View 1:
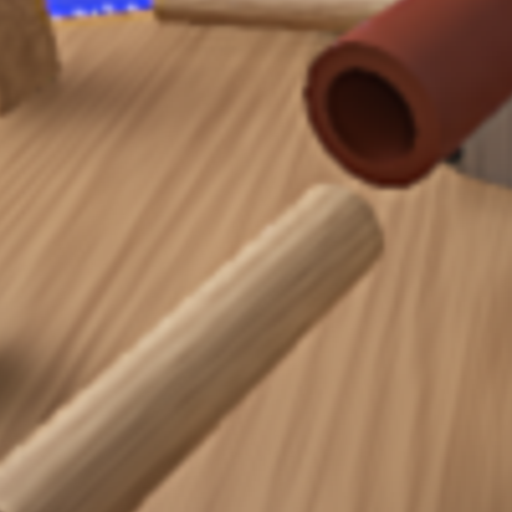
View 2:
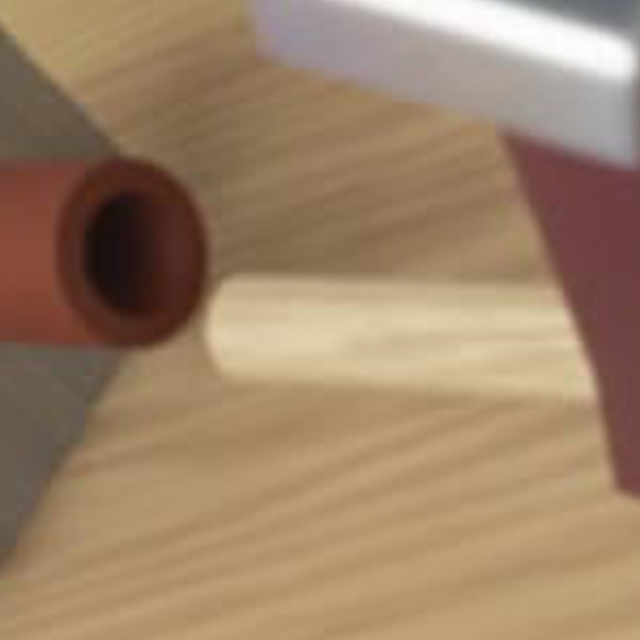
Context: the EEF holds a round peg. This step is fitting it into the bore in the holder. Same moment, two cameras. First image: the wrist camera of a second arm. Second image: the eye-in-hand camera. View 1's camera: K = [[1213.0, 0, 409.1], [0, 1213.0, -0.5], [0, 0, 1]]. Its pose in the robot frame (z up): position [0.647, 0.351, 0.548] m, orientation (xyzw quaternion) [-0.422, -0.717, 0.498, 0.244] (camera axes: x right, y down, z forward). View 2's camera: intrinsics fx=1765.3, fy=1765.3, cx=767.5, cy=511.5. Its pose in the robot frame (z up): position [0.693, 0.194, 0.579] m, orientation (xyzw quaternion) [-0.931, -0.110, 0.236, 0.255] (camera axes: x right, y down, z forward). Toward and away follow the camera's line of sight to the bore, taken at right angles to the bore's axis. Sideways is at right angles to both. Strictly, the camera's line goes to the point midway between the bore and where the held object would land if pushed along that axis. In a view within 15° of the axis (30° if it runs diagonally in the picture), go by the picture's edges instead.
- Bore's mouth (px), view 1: [369, 117]
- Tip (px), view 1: [346, 224]
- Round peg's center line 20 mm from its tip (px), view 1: [245, 320]
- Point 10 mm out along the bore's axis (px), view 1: [322, 155]
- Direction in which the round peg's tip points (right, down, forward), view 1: [0.51, -0.38, 0.77]
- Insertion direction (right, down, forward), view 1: [0.52, -0.36, 0.77]
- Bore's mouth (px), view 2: [135, 254]
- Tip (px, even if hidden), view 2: [244, 327]
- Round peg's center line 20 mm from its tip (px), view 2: [388, 334]
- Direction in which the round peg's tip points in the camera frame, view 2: [-0.88, -0.08, 0.47]
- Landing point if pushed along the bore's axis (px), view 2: [203, 325]
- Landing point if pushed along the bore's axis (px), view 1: [374, 198]
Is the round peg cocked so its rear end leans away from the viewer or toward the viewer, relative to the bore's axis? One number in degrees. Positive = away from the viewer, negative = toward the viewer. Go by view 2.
1
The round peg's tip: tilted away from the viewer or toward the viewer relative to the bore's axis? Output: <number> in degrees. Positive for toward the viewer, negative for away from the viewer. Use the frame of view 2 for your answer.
1
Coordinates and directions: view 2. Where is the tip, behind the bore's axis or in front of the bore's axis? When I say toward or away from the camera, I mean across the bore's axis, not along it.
Behind
